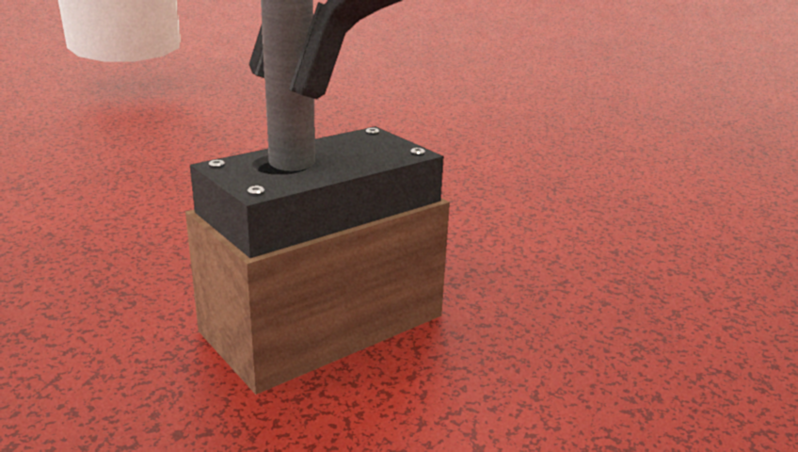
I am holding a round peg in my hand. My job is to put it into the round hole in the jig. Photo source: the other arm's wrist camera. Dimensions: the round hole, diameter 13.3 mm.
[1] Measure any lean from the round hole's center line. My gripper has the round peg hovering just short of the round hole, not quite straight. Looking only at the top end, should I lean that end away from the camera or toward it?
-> Away from the camera.

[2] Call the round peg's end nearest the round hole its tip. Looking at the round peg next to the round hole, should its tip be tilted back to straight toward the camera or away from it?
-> Its tip should be tilted back toward the camera.

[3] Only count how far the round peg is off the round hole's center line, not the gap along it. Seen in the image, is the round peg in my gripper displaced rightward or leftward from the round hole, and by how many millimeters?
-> Rightward, 3.0 mm
